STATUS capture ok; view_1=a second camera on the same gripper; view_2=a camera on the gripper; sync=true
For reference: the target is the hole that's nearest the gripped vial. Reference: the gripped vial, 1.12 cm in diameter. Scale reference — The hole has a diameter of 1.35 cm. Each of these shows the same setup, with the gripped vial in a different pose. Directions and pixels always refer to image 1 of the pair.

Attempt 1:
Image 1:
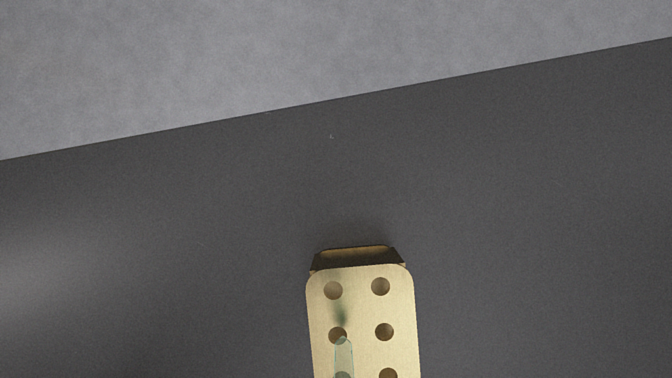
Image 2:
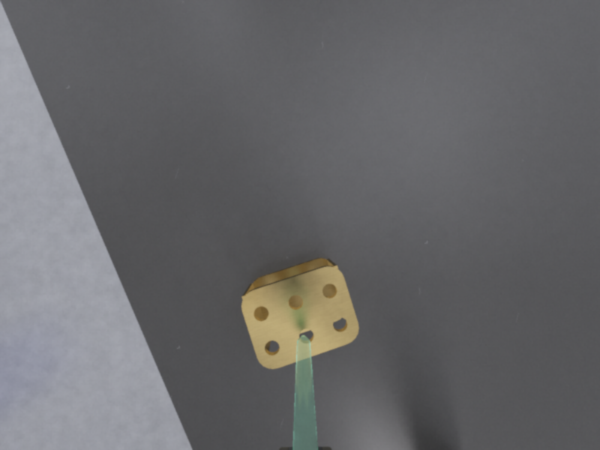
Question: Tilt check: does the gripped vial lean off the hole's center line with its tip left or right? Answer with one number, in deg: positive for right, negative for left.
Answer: -0.4
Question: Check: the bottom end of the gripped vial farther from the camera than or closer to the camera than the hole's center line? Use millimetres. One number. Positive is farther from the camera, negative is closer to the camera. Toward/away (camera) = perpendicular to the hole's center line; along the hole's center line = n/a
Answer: -2.5
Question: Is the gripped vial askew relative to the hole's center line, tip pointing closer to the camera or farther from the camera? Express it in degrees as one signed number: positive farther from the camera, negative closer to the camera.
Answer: 3.4
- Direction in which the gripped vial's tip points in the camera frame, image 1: [0.01, -0.01, 1.00]

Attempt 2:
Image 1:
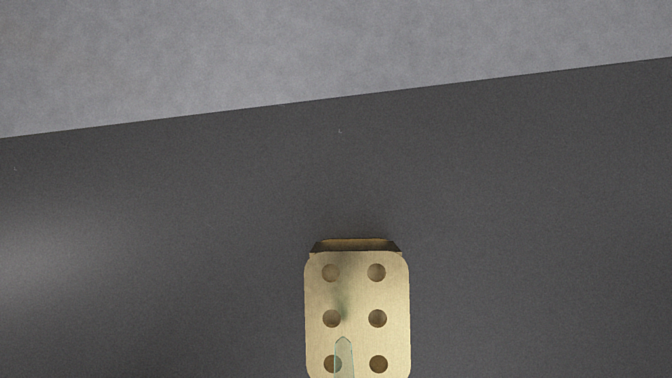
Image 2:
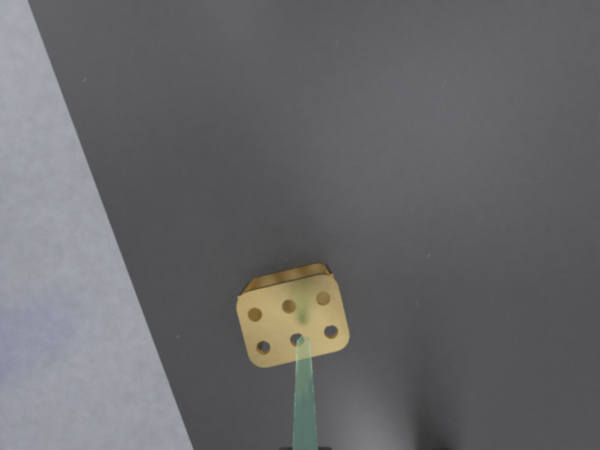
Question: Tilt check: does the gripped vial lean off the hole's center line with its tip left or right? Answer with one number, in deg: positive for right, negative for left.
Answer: -2.1
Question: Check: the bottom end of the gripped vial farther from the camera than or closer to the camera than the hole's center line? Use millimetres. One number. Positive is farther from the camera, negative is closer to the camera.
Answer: 6.9
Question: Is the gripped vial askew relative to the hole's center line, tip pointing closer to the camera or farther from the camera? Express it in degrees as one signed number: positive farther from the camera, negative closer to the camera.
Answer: 0.3
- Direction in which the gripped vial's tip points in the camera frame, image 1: [0.01, -0.01, 1.00]

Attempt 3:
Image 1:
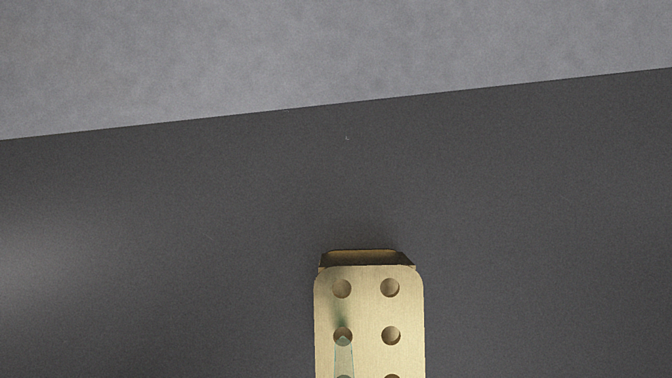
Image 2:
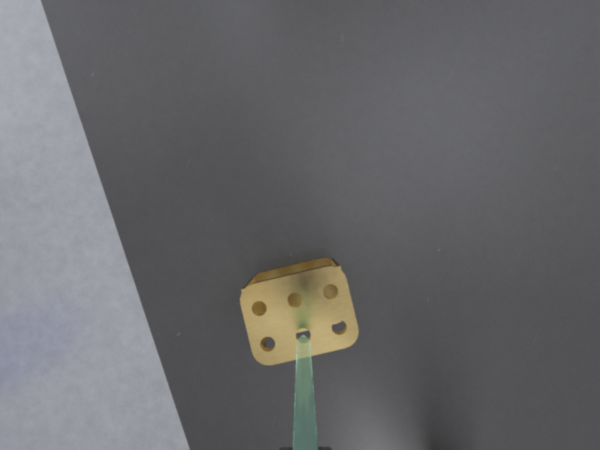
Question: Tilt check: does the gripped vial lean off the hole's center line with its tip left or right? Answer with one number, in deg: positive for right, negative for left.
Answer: 0.0
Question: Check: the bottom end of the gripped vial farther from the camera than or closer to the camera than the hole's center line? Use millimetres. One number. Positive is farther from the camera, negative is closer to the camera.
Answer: 0.0
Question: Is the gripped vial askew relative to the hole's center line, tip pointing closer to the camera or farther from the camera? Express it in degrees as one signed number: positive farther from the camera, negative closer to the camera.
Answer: 0.0
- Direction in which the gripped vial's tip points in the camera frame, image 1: [0.01, -0.01, 1.00]

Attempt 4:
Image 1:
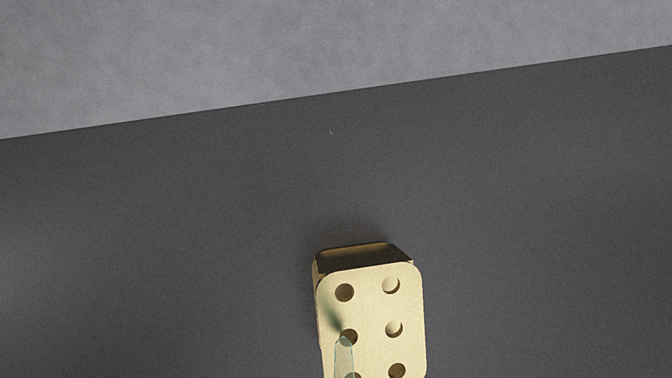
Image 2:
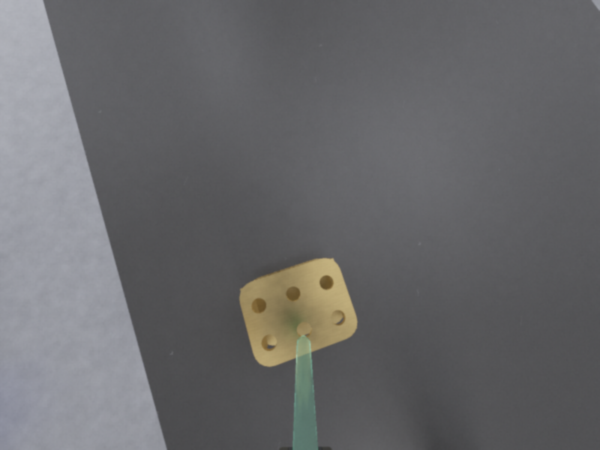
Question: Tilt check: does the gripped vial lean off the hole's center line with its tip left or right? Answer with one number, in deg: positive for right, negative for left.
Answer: 7.4
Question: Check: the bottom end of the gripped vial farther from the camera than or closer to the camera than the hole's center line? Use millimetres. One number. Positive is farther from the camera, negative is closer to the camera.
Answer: -3.0
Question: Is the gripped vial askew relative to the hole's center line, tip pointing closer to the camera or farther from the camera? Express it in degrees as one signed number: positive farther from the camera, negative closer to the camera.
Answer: 7.7
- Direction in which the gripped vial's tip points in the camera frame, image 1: [0.01, -0.01, 1.00]
